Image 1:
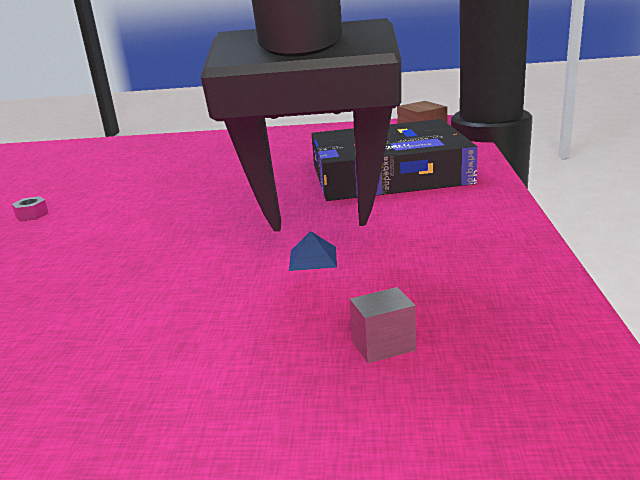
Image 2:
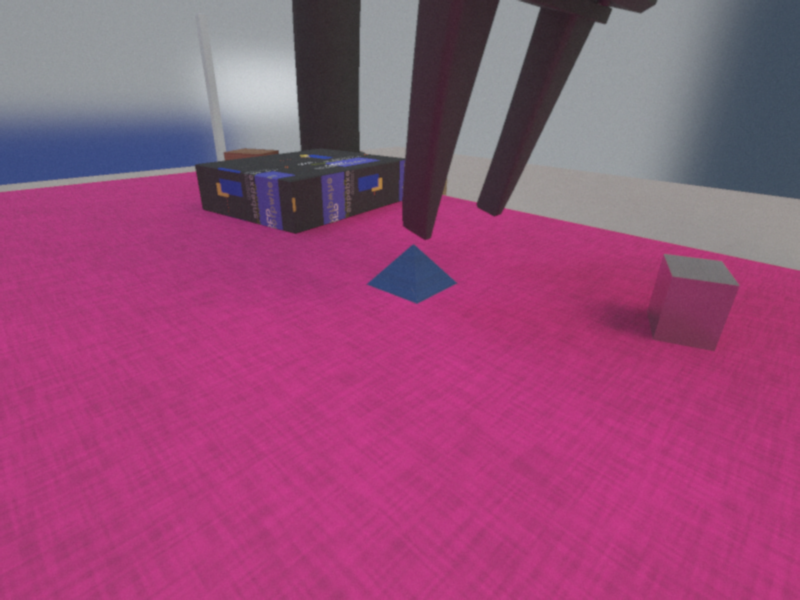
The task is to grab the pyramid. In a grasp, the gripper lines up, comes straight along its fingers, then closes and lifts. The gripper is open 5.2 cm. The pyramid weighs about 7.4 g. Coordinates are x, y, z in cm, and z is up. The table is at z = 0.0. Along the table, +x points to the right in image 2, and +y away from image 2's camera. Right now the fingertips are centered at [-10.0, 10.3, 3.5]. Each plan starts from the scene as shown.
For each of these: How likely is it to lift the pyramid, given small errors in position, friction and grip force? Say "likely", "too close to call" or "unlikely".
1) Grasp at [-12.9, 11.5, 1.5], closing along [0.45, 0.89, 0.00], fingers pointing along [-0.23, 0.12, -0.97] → unlikely
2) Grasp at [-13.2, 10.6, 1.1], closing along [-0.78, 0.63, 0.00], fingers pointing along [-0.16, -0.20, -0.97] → too close to call
